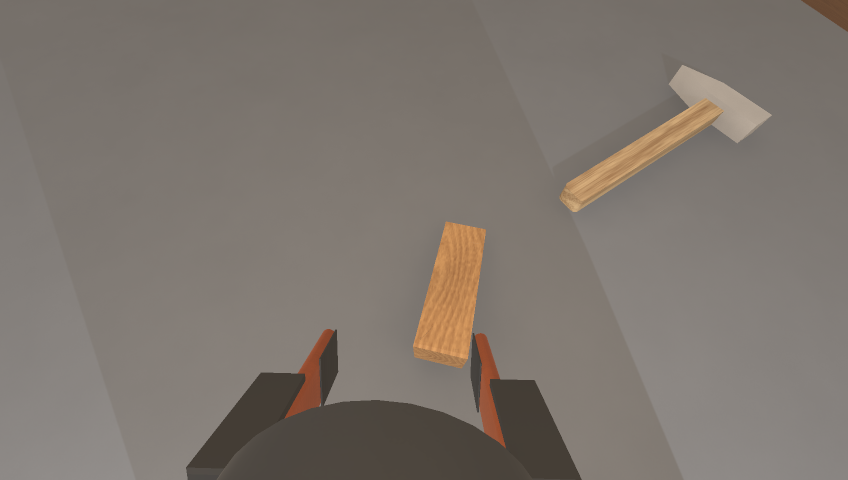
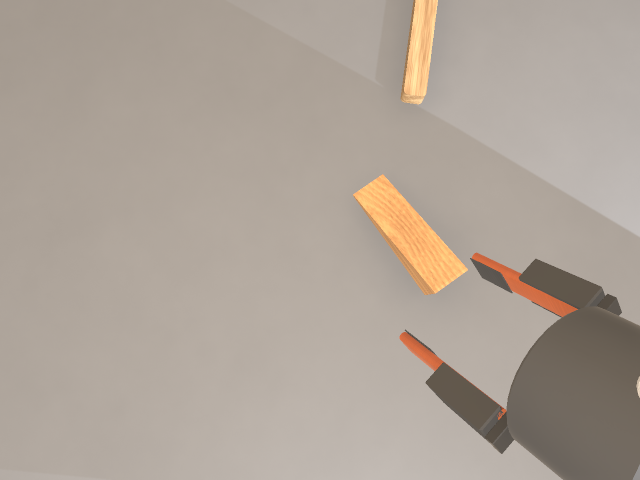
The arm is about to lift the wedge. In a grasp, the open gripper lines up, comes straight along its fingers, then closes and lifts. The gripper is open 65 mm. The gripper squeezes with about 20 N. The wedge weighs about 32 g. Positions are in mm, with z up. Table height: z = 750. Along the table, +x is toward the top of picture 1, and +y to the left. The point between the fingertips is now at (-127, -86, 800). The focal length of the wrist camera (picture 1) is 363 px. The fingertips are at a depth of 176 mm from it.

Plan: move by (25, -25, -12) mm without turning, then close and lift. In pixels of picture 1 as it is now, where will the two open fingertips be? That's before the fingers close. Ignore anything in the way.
(393, 308) and (512, 311)

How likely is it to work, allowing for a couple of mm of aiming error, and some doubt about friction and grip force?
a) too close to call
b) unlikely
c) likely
a
